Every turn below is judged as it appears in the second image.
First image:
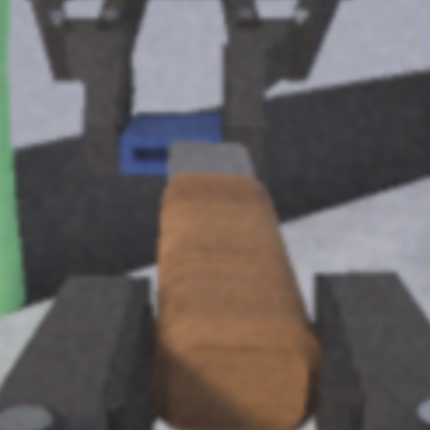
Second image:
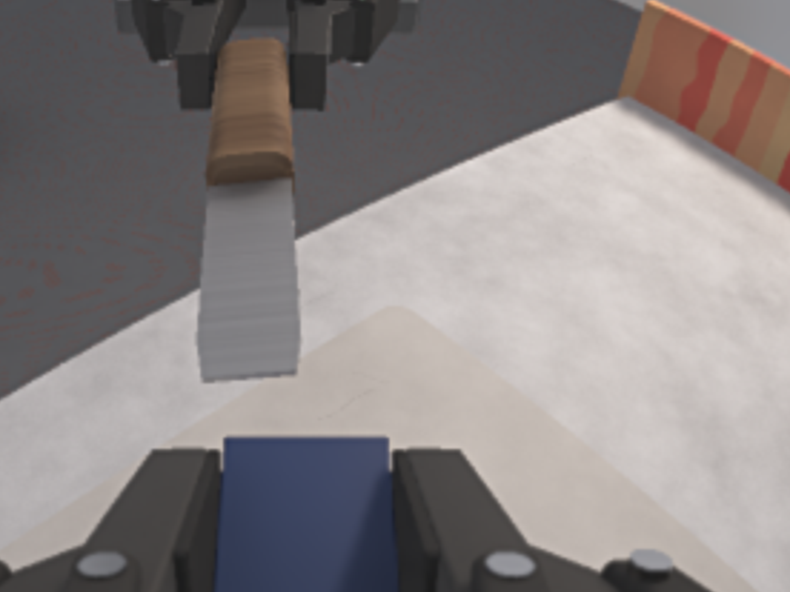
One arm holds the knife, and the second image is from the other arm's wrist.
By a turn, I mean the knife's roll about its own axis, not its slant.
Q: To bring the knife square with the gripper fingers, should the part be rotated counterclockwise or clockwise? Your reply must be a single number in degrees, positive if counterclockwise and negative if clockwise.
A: -5

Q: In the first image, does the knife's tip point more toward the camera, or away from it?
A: away
